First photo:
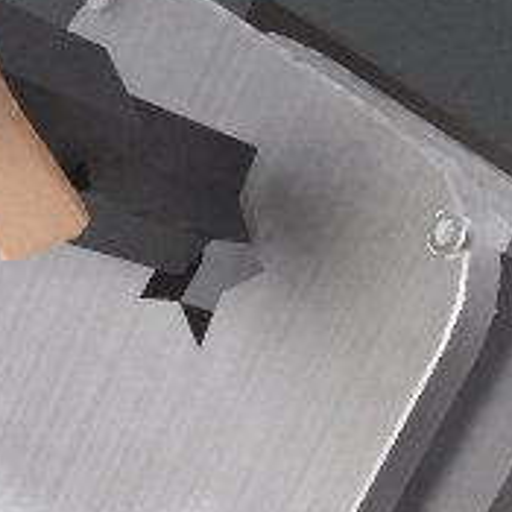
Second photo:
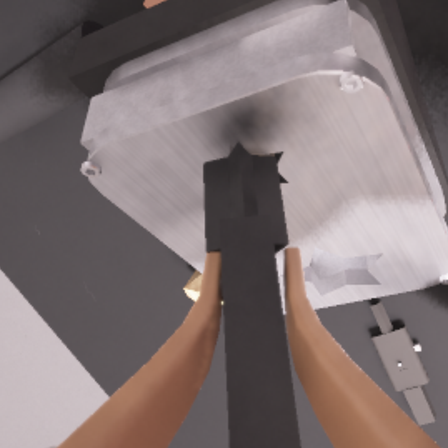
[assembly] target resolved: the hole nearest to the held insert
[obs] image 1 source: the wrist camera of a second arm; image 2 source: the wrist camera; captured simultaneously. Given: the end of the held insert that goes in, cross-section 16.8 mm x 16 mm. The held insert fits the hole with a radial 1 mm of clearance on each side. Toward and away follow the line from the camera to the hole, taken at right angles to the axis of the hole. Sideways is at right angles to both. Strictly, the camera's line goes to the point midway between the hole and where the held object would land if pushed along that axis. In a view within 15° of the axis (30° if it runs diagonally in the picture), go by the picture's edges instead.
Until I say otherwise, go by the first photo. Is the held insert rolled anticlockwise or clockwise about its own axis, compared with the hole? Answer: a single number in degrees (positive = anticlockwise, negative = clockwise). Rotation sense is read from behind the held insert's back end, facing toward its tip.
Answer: -25

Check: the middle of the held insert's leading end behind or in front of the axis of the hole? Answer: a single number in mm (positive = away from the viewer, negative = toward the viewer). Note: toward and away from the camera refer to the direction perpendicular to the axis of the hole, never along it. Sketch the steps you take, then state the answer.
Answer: The first photo: tip at (205, 199), hole at (201, 255)
The second photo: tip at (240, 166), hole at (251, 170)
Let g be the gap along the axis, d the offset away from the first photo's camera, and s the offset downward in the first photo
s ≈ -6.0 mm
In the first photo it looks 1.1 mm out along the axis: 0.75 g + 0.66 d + 0.01 s = 1.1
In the second photo it looks -2.6 mm across the axis (right is positive): -0.76 d + 0.66 s = -2.6
Solving: g = 3.1 mm, d = -1.8 mm
Final answer: -1.8

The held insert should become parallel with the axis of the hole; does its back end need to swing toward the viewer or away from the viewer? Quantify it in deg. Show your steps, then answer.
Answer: Tip at (205, 199)
20 mm back along its center line: (75, 152)
If it were straight, that would be at (60, 147)
The difference has a component of 14.0 px toward the viewer
At about 6.2 px/mm, that's 14.0 / 6.2 = 2.3 mm
Its back end leans asin(2.3 / 20) = 7° that way, so its tip points away from the viewer
Final answer: Away, 7°

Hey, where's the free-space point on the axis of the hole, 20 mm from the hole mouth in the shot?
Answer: (59, 210)

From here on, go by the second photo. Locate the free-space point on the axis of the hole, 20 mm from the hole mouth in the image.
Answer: (250, 242)

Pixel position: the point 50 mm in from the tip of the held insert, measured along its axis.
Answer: (259, 379)

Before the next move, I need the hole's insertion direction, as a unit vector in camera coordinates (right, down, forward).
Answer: [0.00, -0.81, 0.59]

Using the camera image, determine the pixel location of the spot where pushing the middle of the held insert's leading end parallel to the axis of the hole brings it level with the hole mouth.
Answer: (240, 156)

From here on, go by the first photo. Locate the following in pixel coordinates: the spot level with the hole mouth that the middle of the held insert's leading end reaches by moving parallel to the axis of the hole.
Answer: (226, 206)

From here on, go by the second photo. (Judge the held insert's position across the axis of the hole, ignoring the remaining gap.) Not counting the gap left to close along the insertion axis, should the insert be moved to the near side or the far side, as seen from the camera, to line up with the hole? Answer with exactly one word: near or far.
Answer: far

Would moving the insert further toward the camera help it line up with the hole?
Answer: No

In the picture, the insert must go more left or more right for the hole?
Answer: More right
